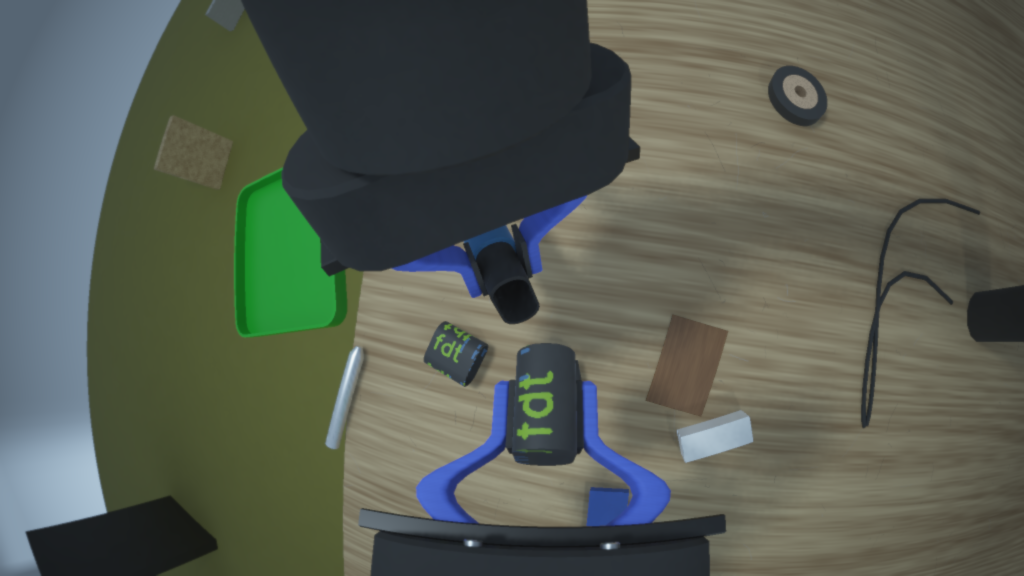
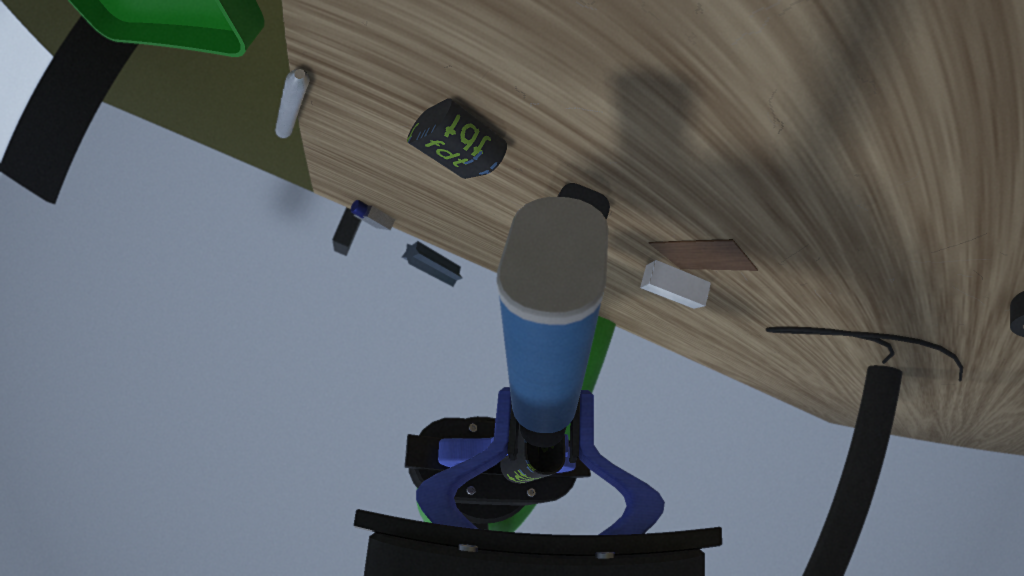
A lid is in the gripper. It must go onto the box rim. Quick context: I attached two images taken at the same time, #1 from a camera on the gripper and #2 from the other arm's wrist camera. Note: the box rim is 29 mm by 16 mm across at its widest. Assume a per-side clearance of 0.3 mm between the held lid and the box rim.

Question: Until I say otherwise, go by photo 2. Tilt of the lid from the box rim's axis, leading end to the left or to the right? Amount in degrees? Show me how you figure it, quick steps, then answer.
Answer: Leading end at (545, 438)
30 mm back along its center line: (520, 451)
If it were straight, that would be at (543, 457)
The difference has a component of 23.6 px to the left
At about 2.05 px/mm, that's 23.6 / 2.05 = 11.5 mm
Its rear end leans asin(11.5 / 30) = 23° that way, so its leading end points to the right
So: Right, 23°
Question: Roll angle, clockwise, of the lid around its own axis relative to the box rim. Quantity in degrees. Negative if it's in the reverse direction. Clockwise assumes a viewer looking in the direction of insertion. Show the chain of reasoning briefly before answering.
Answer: Across its leading end, its midline runs from (544, 403) to (546, 474)
Matched to the box rim, that would run from (551, 404) to (538, 473)
So it's rolled about 12° clockwise
So: 12
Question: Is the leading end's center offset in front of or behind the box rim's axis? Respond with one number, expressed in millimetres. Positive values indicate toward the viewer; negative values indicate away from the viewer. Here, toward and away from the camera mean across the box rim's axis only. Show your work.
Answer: Photo 2: leading end at (545, 438), box rim at (546, 409)
Photo 1: leading end at (546, 363), box rim at (516, 302)
Let g be the gap along the axis, d the offset away from photo 2's camera, and s the offset to the right in photo 2
s ≈ 0.7 mm
In photo 2 it looks 12.6 mm out along the axis: 0.39 g - 0.92 d + 0.01 s = 12.6
In photo 1 it looks 23.0 mm out along the axis: 0.8 g + 0.6 d + 0.03 s = 23.0
Solving: g = 29.6 mm, d = -1.1 mm
So: 1.1
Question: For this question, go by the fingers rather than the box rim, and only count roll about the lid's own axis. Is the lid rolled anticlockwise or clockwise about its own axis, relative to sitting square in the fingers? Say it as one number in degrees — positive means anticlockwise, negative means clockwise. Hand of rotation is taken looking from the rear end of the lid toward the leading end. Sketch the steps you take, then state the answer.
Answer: Across its leading end, its midline runs from (544, 403) to (546, 474)
Square in the fingers, that would run from (544, 403) to (546, 474)
So it's rolled about 0°
So: 0
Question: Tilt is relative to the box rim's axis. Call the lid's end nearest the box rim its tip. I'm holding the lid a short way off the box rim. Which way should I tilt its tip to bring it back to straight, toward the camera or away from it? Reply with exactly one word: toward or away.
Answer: away
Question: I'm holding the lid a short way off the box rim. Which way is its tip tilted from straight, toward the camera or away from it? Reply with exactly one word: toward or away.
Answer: toward
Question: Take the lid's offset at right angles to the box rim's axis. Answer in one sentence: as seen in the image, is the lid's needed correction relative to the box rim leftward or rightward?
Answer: Its needed correction is leftward.
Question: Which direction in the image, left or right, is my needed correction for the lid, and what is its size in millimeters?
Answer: Left, 0.7 mm
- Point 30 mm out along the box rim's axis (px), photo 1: (545, 366)
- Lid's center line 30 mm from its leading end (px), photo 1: (544, 451)
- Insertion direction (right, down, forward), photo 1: [-0.32, -0.71, 0.63]
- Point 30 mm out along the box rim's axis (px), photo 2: (543, 435)
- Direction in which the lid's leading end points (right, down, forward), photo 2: [0.33, -0.54, -0.78]
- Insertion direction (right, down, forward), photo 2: [-0.05, -0.65, -0.76]
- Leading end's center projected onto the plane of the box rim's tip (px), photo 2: (547, 412)
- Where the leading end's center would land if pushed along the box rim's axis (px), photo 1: (517, 299)
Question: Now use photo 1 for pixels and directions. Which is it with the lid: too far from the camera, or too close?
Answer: Too close to the camera, 1.2 mm.
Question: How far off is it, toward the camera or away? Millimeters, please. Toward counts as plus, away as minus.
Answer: +1.2 mm
